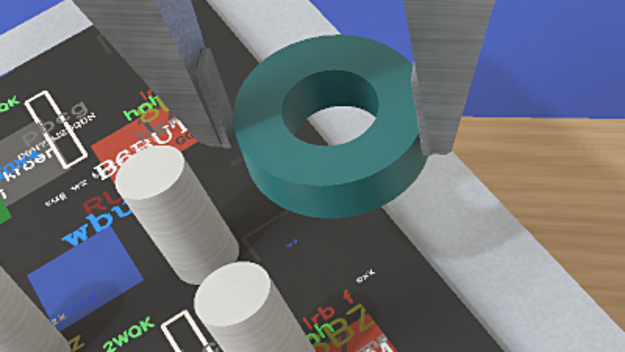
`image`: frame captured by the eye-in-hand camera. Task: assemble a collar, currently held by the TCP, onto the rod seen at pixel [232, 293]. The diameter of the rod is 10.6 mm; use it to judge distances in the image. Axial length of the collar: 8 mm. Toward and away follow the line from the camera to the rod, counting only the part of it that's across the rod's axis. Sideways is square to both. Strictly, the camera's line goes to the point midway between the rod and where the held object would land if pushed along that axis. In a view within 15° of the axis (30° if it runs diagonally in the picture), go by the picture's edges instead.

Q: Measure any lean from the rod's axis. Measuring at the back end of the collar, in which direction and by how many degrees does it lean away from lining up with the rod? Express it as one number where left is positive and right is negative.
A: -6.4°

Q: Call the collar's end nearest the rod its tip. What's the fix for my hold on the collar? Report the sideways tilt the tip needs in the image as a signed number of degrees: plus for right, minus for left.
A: 6.4°

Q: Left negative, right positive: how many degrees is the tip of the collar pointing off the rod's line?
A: -6.4°

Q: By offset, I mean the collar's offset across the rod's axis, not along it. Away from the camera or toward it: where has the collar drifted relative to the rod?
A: Away from it

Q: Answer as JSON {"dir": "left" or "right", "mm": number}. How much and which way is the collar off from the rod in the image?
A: {"dir": "right", "mm": 22}

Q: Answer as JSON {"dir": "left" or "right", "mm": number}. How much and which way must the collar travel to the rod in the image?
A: {"dir": "left", "mm": 22}

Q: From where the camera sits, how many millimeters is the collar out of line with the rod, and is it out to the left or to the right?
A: 22 mm, to the right

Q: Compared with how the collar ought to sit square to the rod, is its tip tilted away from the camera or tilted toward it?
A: Away from the camera

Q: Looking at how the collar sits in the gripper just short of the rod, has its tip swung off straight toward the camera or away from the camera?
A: Its tip has swung 10.5° away from the camera.
